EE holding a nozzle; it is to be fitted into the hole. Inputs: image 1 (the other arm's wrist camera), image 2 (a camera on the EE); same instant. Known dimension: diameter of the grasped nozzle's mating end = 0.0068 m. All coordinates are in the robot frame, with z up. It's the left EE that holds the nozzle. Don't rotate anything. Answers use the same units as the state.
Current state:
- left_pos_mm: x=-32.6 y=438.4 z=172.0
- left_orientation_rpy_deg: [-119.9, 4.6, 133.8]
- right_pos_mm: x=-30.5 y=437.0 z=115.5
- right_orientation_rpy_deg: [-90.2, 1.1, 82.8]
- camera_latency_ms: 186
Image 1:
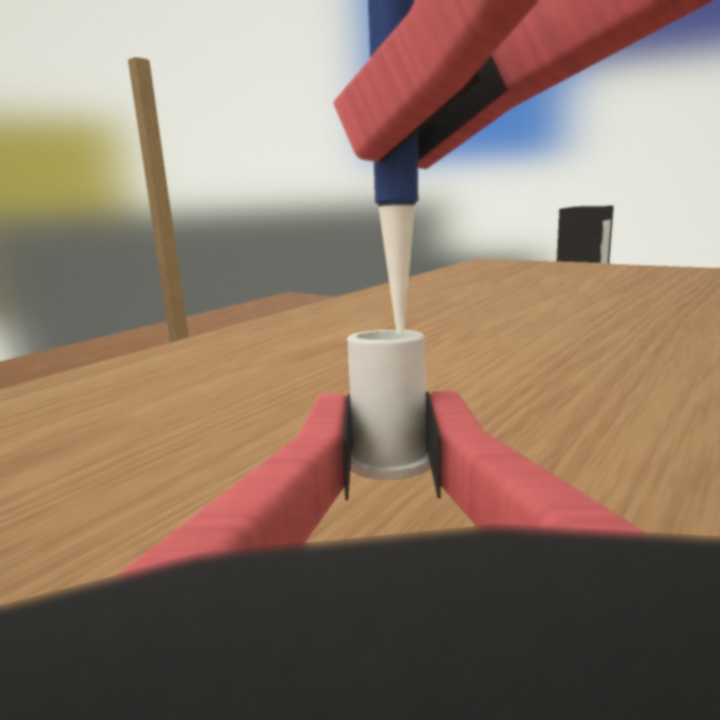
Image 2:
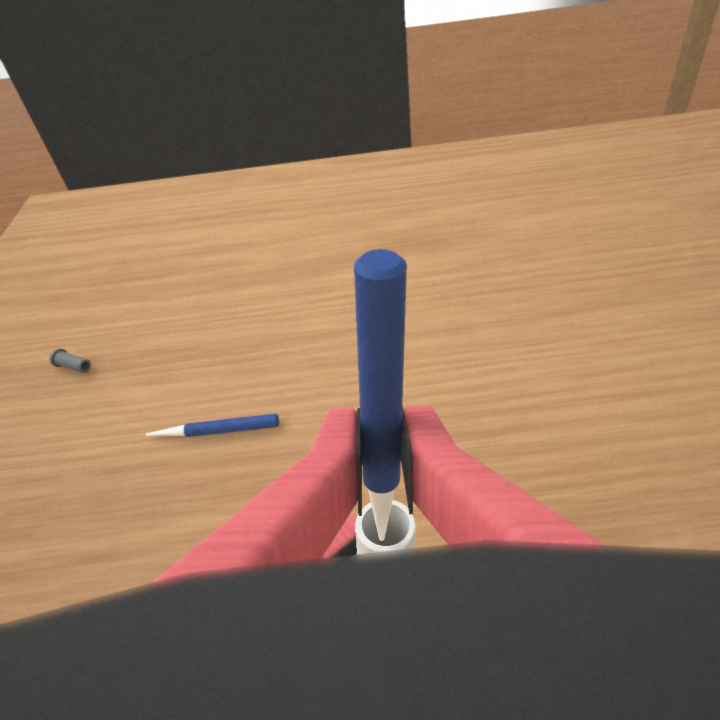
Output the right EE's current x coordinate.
-30.5

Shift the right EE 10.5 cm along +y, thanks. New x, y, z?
x=-30.5 y=542.0 z=115.5
